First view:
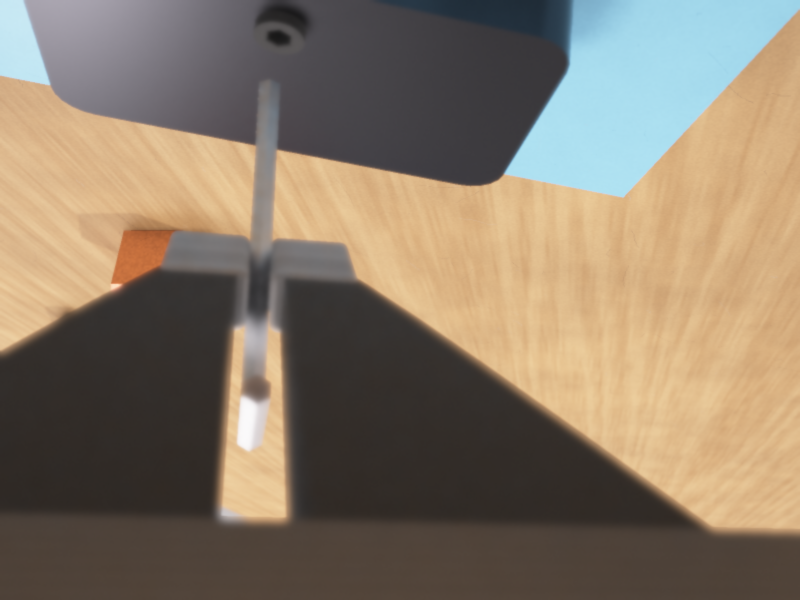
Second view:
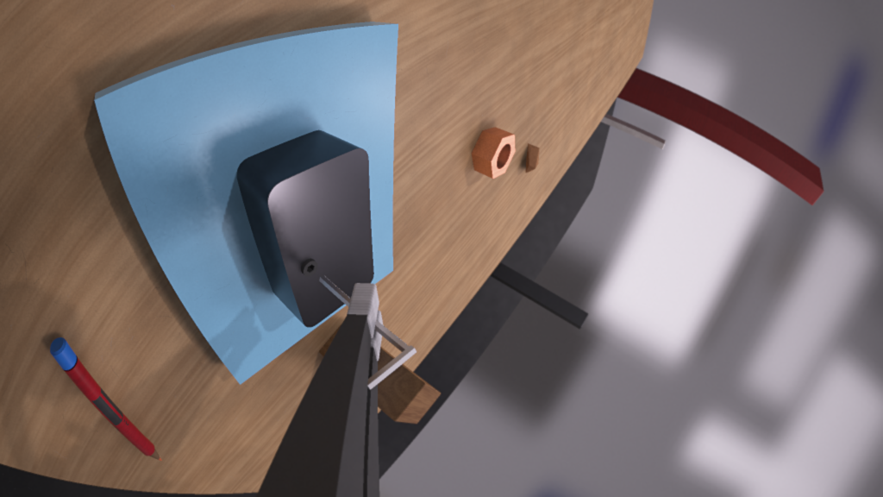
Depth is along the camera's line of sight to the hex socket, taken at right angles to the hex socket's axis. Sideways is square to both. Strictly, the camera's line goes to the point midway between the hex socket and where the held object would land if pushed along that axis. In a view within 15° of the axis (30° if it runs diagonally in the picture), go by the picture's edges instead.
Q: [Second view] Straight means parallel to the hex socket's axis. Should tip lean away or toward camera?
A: toward
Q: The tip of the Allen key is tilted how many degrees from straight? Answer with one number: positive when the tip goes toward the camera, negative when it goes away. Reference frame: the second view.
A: -8°
